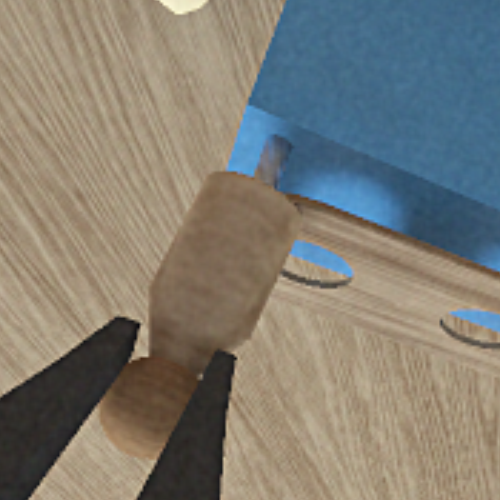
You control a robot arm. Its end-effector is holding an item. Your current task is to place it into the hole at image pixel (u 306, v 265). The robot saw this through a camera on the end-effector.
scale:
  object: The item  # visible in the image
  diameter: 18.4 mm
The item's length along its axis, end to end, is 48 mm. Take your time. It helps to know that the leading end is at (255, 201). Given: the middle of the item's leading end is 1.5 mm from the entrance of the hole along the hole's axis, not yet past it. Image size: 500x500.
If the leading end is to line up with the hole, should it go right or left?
right
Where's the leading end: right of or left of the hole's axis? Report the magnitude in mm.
12.7 mm left
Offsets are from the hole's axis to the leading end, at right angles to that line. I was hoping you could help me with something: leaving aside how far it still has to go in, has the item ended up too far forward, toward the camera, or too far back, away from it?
forward
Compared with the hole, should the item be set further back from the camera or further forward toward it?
Further back
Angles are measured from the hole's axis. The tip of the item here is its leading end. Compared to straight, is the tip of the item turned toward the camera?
Yes
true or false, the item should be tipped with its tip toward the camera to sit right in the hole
false
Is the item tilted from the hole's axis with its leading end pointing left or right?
right
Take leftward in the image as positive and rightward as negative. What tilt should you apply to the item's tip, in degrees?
7°
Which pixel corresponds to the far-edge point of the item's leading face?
(251, 220)
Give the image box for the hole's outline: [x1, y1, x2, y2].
[259, 239, 353, 288]
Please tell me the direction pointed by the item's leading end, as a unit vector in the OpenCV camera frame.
[0.33, -0.88, 0.33]
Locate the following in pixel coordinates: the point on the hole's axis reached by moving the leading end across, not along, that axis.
(304, 271)
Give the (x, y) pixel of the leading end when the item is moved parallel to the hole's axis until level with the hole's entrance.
(257, 194)
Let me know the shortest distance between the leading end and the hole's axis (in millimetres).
24.9
